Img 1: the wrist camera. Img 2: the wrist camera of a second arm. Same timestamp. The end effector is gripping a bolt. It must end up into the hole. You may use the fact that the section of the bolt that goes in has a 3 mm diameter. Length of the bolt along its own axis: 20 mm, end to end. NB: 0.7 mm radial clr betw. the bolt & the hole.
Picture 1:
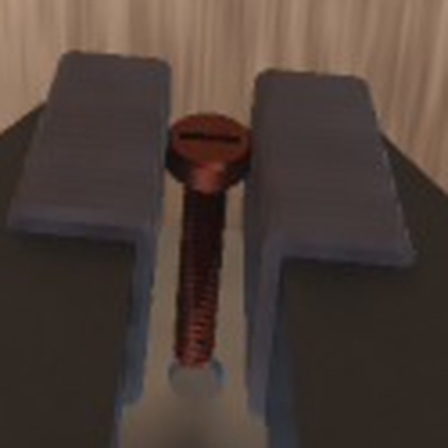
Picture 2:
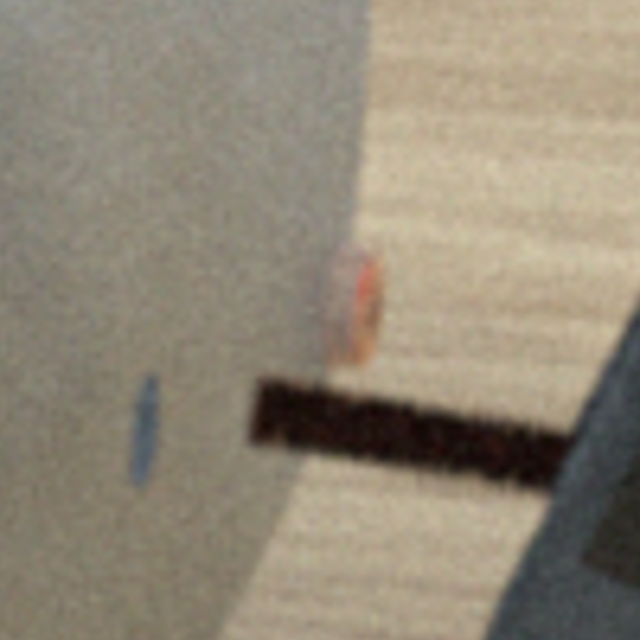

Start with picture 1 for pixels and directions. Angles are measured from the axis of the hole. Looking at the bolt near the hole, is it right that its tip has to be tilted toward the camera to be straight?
No

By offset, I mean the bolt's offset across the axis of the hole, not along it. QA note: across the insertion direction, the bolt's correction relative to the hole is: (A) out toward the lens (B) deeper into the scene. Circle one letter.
B
